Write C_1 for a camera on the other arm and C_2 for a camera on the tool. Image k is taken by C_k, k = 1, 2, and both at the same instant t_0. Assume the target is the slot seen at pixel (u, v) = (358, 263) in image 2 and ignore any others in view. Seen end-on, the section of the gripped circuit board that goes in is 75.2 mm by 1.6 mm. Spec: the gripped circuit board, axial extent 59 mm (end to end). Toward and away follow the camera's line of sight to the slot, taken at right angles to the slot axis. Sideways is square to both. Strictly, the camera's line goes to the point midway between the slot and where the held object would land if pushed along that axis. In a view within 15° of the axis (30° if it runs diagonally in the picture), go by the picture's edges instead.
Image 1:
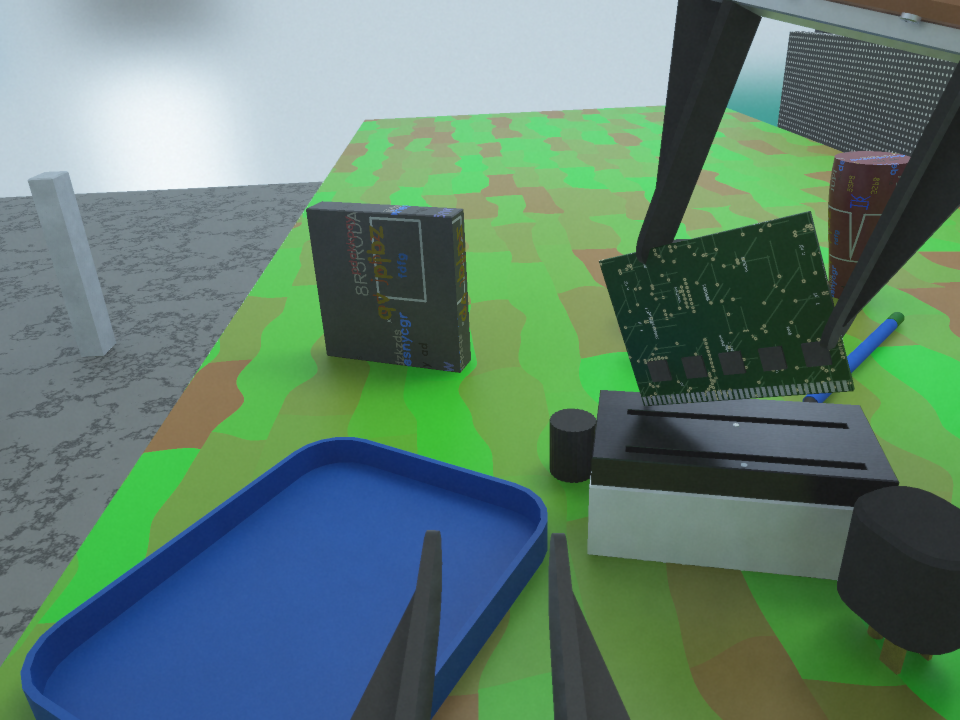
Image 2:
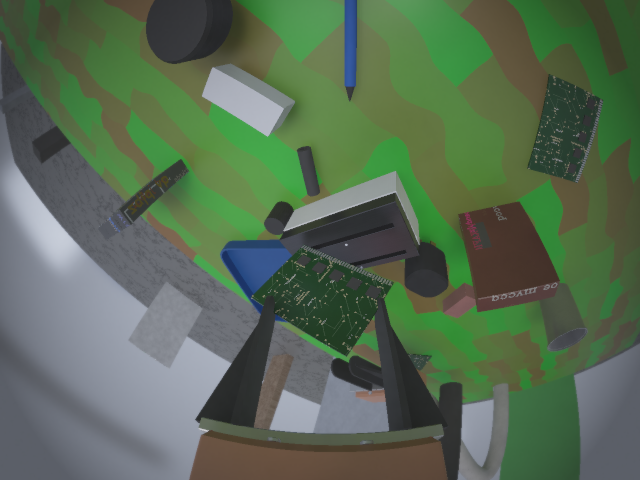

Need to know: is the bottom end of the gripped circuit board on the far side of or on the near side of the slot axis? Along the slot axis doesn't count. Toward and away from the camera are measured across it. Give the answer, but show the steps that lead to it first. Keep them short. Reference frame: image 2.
Image 2: leading end at (345, 262), slot at (358, 263)
Image 1: leading end at (739, 398), slot at (742, 457)
Let g be the gap along the axis, d the offset away from image 2's camera, and s the offset to the right in image 2
s ≈ -10.0 mm
In image 2 it looks 1.4 mm out along the axis: 0.74 g + 0.67 d + 0.02 s = 1.4
In image 1 it looks 20.0 mm out along the axis: 0.85 g - 0.48 d - 0.23 s = 20.0
Solving: g = 13.7 mm, d = -12.7 mm
So: near side

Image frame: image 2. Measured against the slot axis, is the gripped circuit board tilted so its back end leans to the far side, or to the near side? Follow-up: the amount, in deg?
far side, 4 degrees

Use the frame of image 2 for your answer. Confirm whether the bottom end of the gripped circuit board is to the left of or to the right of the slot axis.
left

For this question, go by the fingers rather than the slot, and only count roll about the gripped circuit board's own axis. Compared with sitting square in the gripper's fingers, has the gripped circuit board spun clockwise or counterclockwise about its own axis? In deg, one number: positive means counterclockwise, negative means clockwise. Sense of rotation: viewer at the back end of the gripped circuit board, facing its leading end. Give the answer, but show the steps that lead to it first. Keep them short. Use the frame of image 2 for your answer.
Across its leading end, its midline runs from (305, 245) to (391, 281)
Square in the fingers, that would run from (304, 241) to (390, 285)
So it's rolled about 7° counterclockwise
So: 7

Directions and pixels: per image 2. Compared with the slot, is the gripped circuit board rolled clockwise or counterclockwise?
clockwise

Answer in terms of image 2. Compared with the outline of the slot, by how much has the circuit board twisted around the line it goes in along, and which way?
Clockwise, 26°.
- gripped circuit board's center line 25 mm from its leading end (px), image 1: (720, 332)
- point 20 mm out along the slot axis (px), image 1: (749, 405)
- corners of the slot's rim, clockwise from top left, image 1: (626, 445), (864, 463), (867, 469), (625, 451)
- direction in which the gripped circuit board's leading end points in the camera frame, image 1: [0.33, 0.92, 0.21]
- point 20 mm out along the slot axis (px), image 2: (354, 283)
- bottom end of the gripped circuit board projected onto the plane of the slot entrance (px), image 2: (348, 249)
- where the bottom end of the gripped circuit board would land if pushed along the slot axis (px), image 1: (735, 432)

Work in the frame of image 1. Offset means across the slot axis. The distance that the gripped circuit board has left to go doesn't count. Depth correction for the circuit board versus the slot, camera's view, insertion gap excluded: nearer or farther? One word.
nearer

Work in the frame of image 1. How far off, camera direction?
15.8 mm too far from the camera.

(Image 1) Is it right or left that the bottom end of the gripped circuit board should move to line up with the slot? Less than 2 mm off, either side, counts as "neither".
right

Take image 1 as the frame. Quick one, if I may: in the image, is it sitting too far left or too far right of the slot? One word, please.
left

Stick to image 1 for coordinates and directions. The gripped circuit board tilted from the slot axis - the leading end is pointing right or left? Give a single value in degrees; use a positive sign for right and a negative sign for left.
21
